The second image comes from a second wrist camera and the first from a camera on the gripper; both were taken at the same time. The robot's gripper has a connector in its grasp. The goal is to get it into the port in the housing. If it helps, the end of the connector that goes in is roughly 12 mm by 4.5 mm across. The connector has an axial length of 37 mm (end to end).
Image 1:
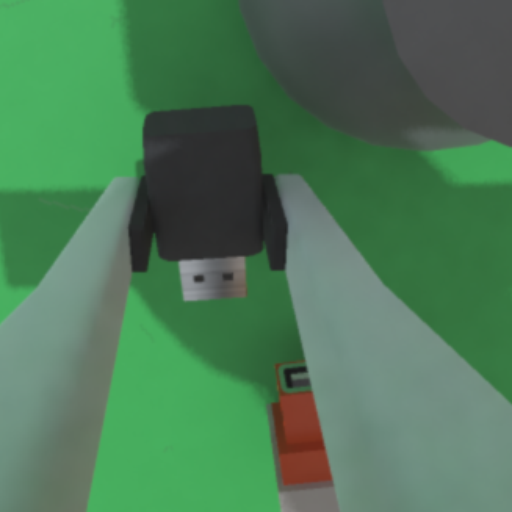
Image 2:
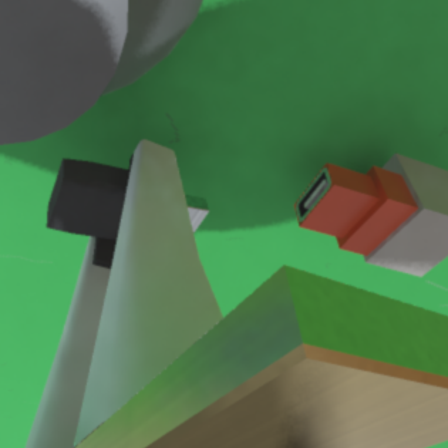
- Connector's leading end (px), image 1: (214, 290)
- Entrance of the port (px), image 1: (315, 375)
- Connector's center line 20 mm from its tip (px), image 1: (207, 206)
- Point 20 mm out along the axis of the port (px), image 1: (306, 294)
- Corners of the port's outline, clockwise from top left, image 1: (282, 368), (342, 361), (349, 381), (286, 388)
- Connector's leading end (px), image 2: (198, 219)
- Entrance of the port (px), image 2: (312, 195)
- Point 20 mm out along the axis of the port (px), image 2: (240, 174)
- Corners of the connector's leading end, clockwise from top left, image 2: (206, 198), (209, 211), (189, 239), (187, 226)
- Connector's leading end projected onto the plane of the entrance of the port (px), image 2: (279, 240)
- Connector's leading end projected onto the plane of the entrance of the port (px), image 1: (232, 388)
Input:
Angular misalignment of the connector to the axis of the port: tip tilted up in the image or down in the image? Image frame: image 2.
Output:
Up
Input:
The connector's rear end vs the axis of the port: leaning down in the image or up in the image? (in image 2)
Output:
Down
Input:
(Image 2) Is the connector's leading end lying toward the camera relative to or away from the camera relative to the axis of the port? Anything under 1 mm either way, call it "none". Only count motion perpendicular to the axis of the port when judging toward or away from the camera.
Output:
Away
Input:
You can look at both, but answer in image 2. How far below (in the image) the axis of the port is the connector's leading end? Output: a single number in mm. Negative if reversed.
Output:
+14
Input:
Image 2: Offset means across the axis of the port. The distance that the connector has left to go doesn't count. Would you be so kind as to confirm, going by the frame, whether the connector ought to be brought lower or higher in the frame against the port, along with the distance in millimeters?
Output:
Higher, 14 mm
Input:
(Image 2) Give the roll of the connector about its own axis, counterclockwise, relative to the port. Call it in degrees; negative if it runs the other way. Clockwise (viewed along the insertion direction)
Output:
0.0
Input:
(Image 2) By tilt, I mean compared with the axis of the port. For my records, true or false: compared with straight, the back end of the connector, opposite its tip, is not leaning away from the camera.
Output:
True
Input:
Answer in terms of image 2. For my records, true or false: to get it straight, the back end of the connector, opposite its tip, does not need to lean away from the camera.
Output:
False
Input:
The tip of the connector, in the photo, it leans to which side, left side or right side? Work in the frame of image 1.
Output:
left
